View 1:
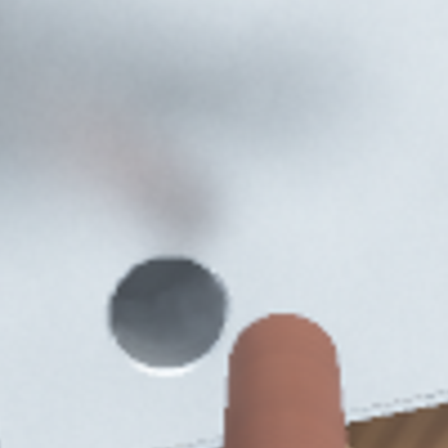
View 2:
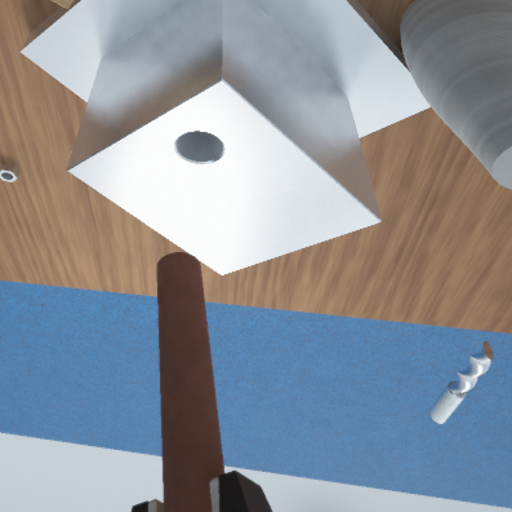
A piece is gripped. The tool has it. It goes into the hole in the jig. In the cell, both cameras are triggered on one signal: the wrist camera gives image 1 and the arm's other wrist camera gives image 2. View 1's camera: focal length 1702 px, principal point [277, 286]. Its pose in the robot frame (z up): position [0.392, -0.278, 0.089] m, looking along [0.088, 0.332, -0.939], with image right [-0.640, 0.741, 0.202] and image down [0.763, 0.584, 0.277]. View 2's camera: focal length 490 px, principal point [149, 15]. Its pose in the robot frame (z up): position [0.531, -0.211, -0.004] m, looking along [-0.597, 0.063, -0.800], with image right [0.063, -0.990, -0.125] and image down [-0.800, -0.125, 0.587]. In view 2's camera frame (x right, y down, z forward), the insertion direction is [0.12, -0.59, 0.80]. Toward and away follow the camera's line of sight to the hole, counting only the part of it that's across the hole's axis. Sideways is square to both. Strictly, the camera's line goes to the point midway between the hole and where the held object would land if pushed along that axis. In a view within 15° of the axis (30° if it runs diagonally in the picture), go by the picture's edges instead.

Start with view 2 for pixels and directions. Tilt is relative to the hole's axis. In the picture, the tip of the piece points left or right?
left
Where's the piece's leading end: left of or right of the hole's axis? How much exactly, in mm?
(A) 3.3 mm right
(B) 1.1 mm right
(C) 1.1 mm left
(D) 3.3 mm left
D
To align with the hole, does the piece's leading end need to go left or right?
Right
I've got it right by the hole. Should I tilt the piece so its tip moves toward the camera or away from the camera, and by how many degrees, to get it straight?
Tip toward the camera, 8.5°
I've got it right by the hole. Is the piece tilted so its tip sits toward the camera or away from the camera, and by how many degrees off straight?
Tip away from the camera, 8.5°
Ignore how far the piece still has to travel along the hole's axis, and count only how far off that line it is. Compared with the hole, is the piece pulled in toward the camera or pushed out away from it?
Pushed out
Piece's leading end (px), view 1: [283, 365]
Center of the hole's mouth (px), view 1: [168, 315]
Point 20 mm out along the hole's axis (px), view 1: [196, 372]
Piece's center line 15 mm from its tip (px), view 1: [284, 426]
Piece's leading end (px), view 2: [178, 266]
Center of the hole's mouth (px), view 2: [199, 148]
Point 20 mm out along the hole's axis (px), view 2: [195, 212]
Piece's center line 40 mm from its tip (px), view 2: [194, 483]
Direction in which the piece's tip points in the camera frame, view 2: [-0.01, -0.47, 0.88]
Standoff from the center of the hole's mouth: 30.3 mm
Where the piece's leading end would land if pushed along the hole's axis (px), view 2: [186, 163]
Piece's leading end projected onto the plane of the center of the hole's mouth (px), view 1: [228, 279]
